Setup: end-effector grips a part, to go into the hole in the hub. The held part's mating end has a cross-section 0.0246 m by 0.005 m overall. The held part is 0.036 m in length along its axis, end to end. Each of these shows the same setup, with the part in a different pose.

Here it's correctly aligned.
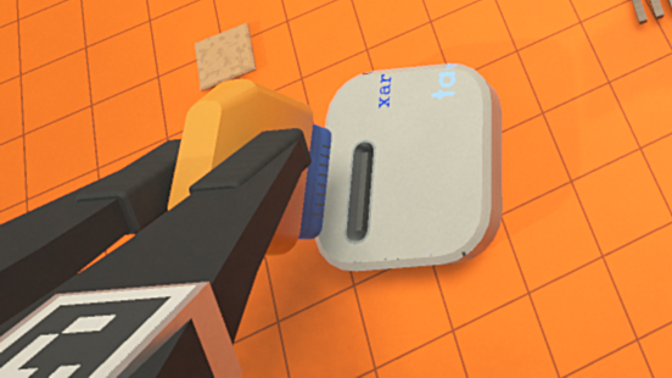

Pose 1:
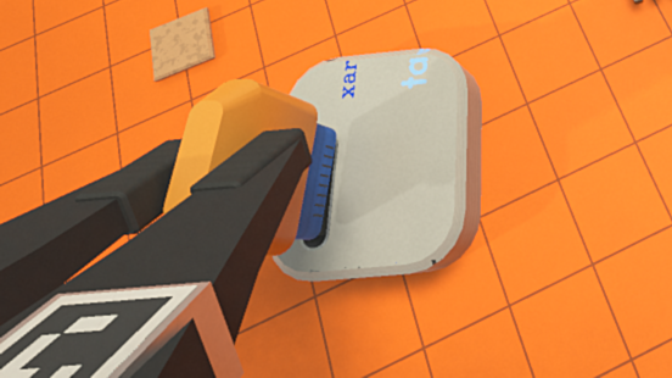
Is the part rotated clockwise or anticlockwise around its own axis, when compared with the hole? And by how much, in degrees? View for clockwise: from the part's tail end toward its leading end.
clockwise, 4°

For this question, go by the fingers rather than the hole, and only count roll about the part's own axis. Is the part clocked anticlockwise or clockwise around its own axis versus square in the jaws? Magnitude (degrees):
clockwise, 4°

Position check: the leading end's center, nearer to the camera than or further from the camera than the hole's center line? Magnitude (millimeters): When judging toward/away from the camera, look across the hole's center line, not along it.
nearer, 1.2 mm

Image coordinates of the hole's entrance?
[319, 190]

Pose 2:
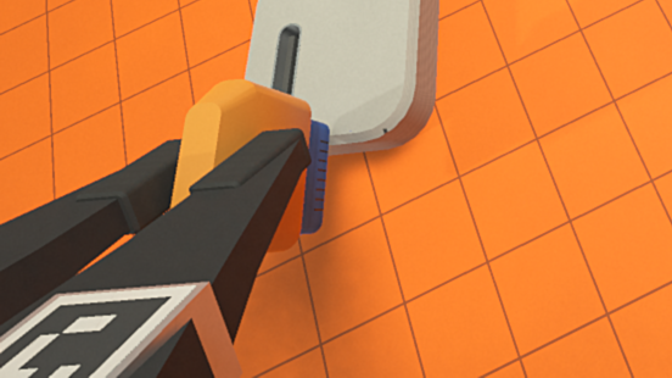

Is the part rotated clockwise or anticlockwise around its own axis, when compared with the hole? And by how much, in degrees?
0°

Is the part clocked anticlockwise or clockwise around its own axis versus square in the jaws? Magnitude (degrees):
0°

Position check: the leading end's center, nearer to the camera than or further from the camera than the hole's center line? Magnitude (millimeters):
nearer, 21.6 mm

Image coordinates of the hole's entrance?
[284, 71]

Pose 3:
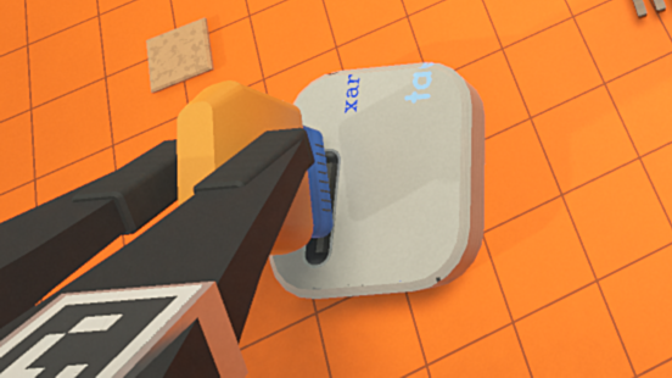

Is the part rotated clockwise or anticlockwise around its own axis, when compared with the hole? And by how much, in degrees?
anticlockwise, 13°

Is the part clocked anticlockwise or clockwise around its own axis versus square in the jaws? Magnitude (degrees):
anticlockwise, 13°

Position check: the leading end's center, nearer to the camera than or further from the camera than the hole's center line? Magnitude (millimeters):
further, 0.8 mm

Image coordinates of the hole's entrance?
[322, 206]

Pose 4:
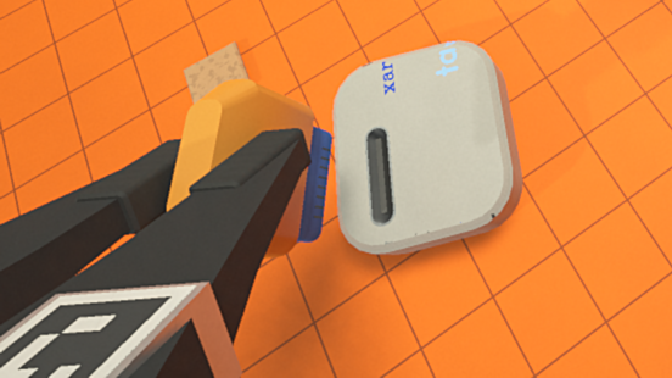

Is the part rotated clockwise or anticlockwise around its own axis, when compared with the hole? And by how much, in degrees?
clockwise, 10°

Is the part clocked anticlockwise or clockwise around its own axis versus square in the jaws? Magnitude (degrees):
0°

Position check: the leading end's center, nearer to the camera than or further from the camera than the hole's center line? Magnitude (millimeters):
further, 3.2 mm

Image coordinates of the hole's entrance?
[379, 174]

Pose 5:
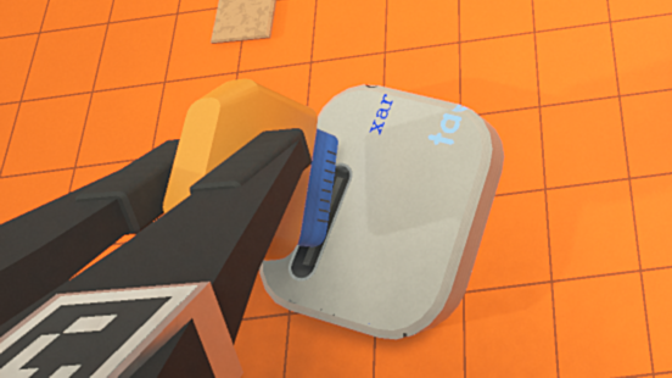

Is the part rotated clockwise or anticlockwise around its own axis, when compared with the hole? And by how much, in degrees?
anticlockwise, 18°

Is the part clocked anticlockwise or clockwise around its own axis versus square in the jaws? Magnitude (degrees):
0°

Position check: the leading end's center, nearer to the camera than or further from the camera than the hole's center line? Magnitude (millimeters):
nearer, 1.2 mm

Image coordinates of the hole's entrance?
[321, 219]

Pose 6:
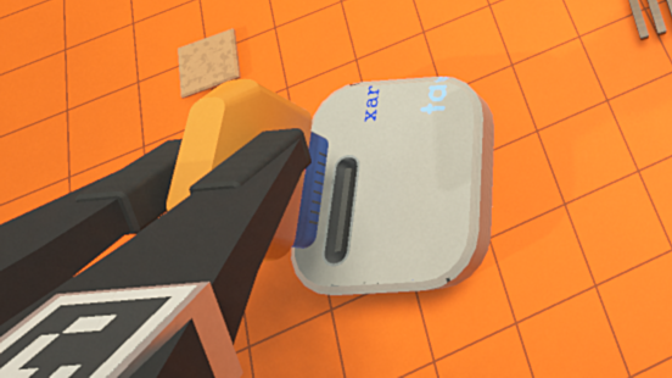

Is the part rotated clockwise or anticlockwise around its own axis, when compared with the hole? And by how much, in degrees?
anticlockwise, 2°

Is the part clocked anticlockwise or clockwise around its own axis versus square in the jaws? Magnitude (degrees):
anticlockwise, 1°

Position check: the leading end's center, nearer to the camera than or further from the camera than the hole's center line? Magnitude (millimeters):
further, 0.5 mm

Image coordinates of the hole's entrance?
[341, 208]

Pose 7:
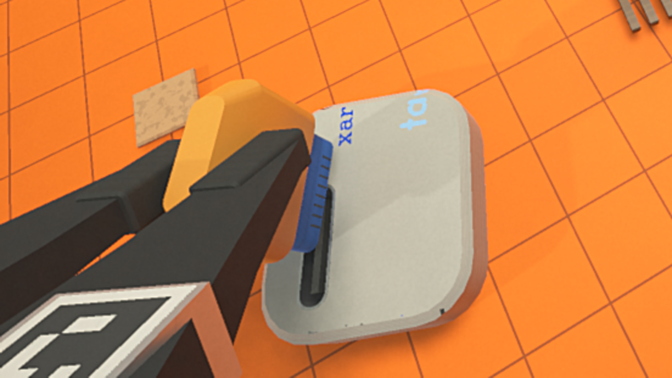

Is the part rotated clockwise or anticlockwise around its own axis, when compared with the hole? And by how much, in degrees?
clockwise, 5°

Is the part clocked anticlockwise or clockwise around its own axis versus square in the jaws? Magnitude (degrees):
0°

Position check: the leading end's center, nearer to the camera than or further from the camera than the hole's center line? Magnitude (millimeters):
further, 4.5 mm

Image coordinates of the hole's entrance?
[316, 243]
